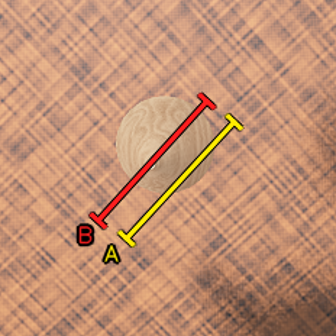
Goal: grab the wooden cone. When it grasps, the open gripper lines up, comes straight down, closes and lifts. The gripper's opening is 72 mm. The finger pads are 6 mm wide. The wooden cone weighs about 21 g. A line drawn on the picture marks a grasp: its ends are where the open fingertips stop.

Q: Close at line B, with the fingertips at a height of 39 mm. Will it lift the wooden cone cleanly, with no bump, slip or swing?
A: Yes
